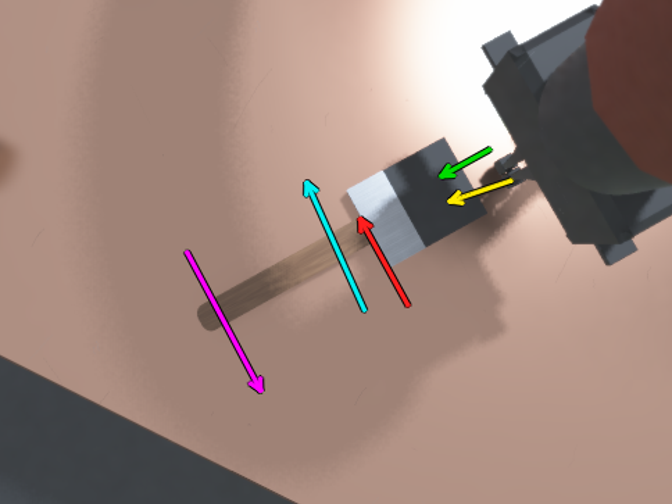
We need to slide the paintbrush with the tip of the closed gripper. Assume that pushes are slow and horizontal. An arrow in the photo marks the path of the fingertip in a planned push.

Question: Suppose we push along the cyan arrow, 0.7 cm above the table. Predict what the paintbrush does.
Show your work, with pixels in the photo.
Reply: The push goes from (364, 310) to (306, 182).
In the photo, it goes mostly up.
The center of mass is at (367, 229).
The push's line passes left of the center of mass.
Pushing up, left of the center of mass, turns it clockwise.
Answer: It slides, and turns clockwise by about 40° (seen from above).
